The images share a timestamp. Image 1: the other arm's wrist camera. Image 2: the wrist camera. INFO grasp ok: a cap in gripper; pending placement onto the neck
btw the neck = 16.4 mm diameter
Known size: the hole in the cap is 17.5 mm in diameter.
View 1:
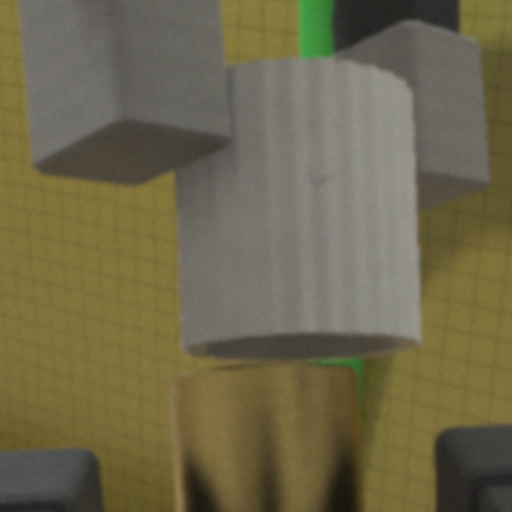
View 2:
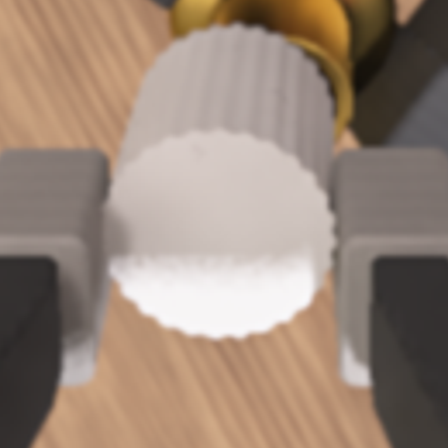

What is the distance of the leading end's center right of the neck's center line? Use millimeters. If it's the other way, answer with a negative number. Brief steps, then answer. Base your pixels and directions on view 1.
Leading end at [302, 348], neck at [263, 373]
Gap along the axis ≈ 2.4 mm
Pushed straight on, it lands at [303, 375]
Its miss has a component of 40.0 px right
Scale that way ≈ 11.28 px/mm
Offset = 40.0 / 11.28 = 3.5 mm
Answer: 3.5

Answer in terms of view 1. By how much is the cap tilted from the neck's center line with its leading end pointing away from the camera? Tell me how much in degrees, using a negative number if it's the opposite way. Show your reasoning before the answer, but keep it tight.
Leading end at [302, 348]
20 mm back along its center line: [293, 125]
If it were straight, that would be at [289, 126]
The difference has a component of 0.7 px toward the camera
At about 3.62 px/mm, that's 0.7 / 3.62 = 0.2 mm
Its back end leans asin(0.2 / 20) = 1° that way, so its leading end points away from the camera
Answer: 1

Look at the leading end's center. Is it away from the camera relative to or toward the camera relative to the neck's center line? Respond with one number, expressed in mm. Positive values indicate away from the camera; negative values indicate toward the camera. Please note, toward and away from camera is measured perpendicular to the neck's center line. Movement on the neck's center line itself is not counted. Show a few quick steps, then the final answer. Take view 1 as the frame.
View 1: leading end at [302, 348], neck at [263, 373]
View 2: leading end at [234, 115], neck at [277, 105]
Let g be the gap along the axis, d the offset away from view 1's camera, and s the offset to the right in view 1
s ≈ 3.5 mm
In view 1 it looks 2.1 mm out along the axis: 0.99 g - 0.11 d = 2.1
In view 2 it looks 1.4 mm out along the axis: 0.49 g + 0.69 d - 0.53 s = 1.4
Solving: g = 2.5 mm, d = 3.0 mm
Answer: 3.0

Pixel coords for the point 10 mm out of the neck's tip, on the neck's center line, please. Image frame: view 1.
[256, 259]

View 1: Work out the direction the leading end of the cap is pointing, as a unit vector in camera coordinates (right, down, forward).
[0.04, 1.00, 0.02]

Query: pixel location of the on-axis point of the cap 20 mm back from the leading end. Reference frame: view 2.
[219, 222]

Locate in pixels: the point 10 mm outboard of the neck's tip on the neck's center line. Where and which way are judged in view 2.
[275, 154]

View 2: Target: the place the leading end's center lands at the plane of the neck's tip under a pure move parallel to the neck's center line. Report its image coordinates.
[236, 104]
